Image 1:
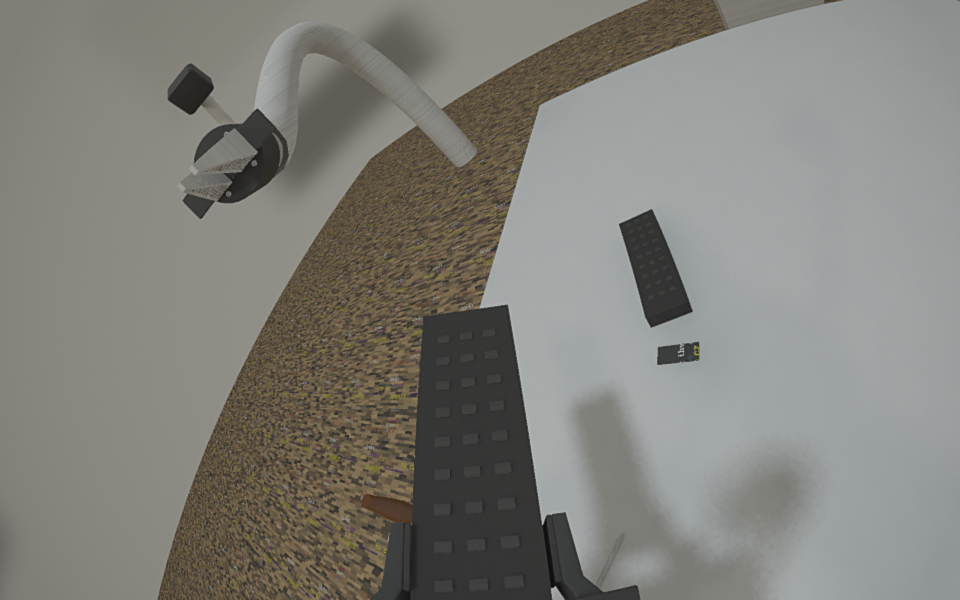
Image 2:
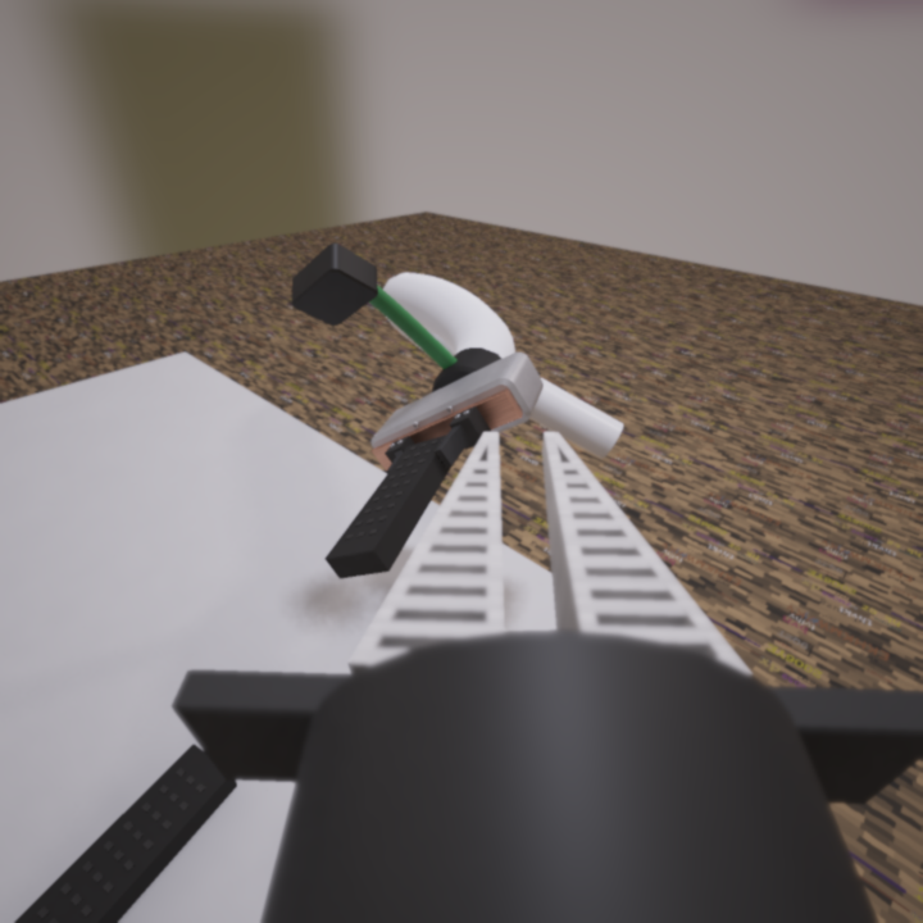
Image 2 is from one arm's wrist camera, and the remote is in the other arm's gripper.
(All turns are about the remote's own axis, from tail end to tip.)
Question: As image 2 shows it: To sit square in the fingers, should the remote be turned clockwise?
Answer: no
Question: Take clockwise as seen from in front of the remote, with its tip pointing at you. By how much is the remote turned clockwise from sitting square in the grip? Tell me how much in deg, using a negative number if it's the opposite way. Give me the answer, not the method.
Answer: 6
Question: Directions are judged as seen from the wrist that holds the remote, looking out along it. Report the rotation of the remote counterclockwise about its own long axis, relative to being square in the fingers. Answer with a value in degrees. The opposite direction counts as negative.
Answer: 6
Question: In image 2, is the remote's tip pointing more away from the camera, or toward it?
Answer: toward
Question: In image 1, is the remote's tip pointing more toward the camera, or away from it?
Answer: away
